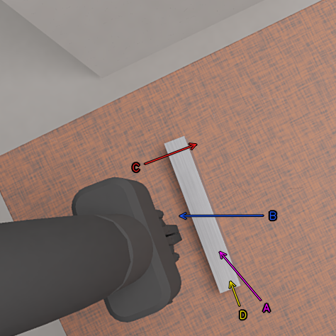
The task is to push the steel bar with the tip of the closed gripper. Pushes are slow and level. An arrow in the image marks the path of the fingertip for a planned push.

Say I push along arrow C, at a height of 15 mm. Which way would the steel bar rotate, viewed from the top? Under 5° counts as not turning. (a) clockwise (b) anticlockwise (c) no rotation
a
